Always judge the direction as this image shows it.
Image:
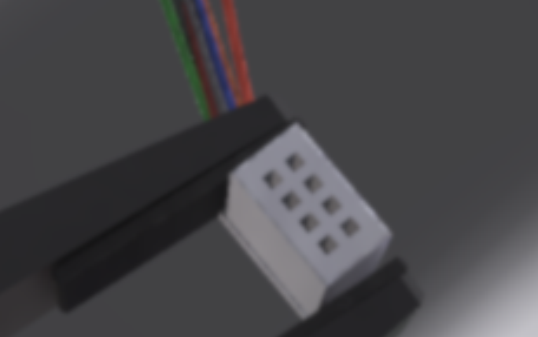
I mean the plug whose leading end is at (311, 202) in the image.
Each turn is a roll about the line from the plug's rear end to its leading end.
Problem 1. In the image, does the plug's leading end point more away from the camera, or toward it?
toward
